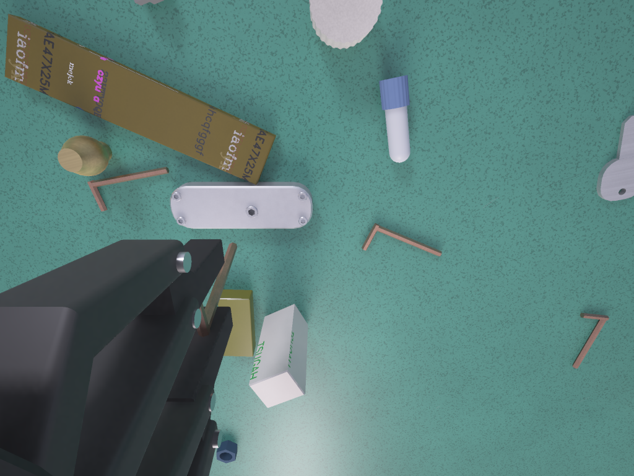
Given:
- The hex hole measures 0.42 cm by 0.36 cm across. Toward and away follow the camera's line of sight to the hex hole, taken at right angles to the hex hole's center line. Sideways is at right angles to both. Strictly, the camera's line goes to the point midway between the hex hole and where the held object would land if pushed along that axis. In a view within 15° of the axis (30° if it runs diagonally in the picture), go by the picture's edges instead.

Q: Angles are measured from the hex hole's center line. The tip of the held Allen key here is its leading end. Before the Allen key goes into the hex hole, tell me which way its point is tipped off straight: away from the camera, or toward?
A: Toward
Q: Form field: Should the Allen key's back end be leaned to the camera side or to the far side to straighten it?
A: The back end should be leaned 8.9° to the camera side.
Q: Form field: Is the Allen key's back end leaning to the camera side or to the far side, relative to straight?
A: The back end leans 8.9° to the far side.
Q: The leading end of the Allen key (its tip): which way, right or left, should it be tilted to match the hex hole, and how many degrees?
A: Right, 5.4°
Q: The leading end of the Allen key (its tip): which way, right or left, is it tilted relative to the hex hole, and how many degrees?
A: Left, 5.4°
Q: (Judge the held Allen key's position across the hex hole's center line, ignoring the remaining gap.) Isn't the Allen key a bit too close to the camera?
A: Yes
